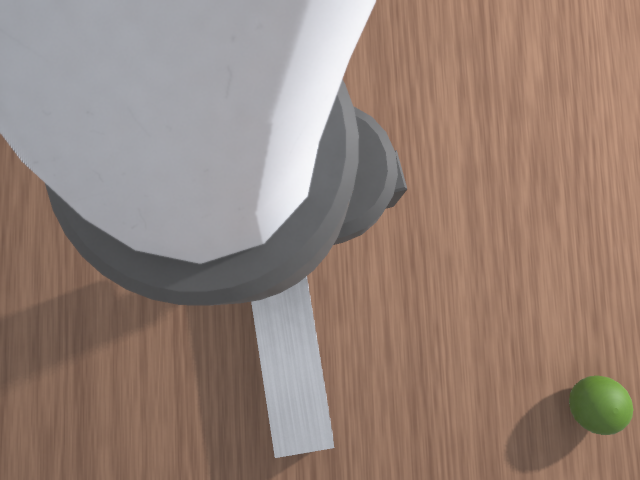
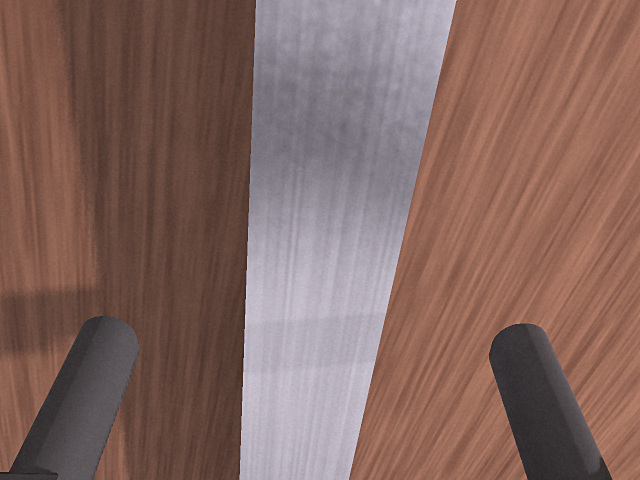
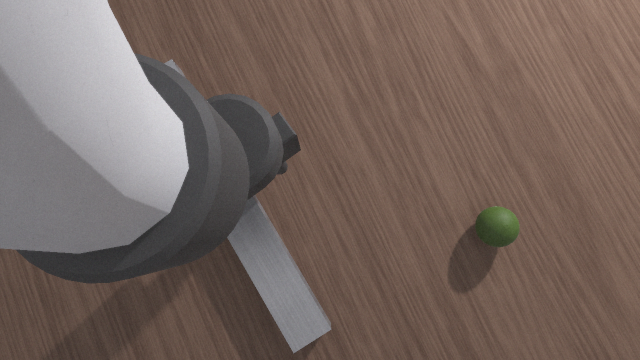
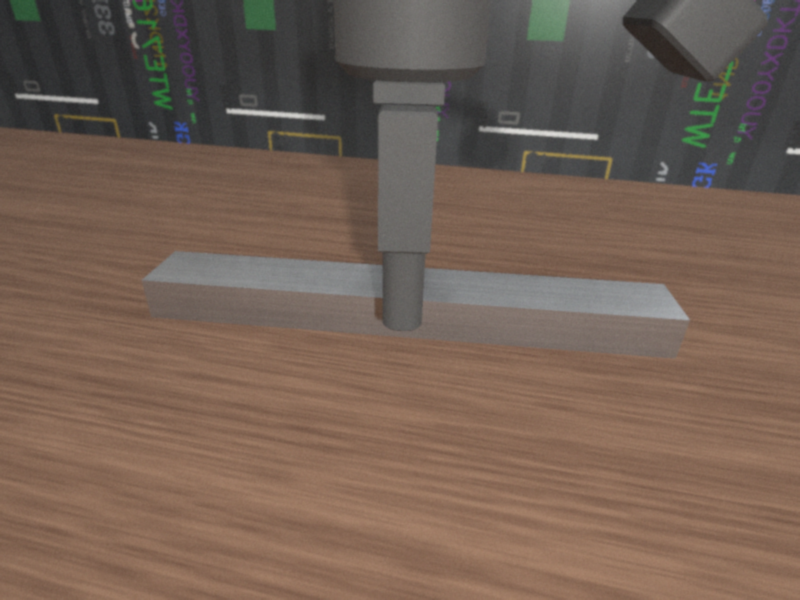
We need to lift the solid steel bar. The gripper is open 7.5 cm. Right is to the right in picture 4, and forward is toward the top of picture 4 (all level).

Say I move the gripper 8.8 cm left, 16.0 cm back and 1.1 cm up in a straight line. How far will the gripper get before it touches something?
All the way
